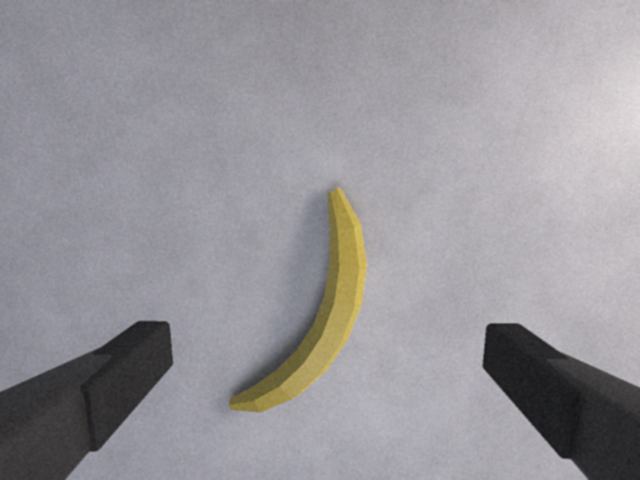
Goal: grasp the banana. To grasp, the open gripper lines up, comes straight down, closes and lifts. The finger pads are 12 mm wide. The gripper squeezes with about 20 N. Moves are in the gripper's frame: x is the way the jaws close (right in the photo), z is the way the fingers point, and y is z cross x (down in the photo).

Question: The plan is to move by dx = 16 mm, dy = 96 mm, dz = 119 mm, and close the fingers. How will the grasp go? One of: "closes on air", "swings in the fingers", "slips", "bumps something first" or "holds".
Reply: bumps something first
